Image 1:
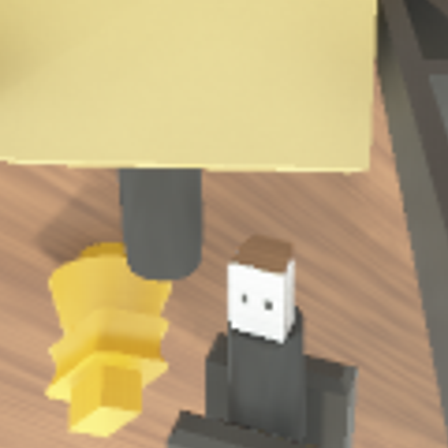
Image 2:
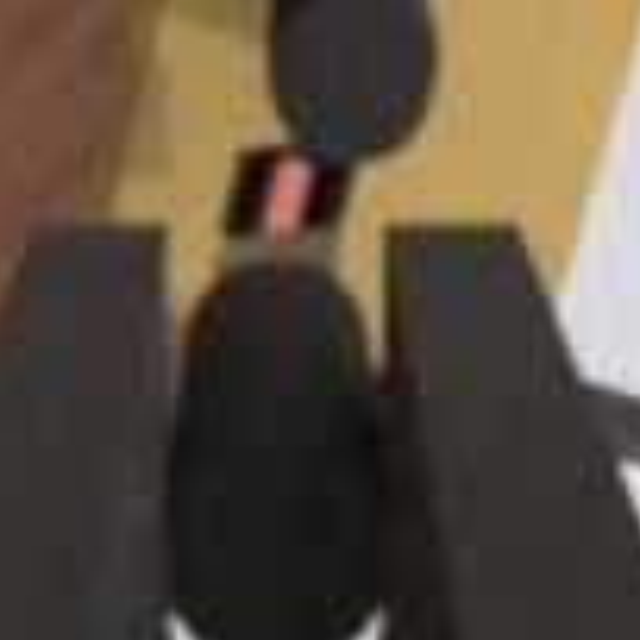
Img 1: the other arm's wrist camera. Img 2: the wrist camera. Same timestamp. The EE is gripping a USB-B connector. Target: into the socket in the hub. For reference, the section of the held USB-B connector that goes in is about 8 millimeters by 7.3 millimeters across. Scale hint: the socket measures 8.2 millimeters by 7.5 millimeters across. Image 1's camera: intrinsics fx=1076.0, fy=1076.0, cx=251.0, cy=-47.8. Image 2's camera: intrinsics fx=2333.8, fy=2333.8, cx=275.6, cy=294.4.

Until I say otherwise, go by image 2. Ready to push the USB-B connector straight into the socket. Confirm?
Not yet. Roll the USB-B connector 17.8 degrees clockwise, as seen from its tail end. Shift the USB-B connector 2.0 mm down in the image. Then guide it straight in.
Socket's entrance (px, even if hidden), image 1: x=277, y=77
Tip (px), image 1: x=265, y=253
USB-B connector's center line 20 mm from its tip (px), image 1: x=266, y=359
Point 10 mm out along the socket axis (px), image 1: x=277, y=142
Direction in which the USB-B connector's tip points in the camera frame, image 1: [-0.01, -0.90, -0.43]
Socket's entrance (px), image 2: x=285, y=206
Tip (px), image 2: x=278, y=292
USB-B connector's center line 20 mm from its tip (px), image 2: x=277, y=400
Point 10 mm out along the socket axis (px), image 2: x=285, y=241
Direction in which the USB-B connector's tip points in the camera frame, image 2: [0.00, -0.28, 0.96]
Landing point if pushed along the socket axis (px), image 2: x=280, y=179
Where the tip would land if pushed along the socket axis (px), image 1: x=264, y=73
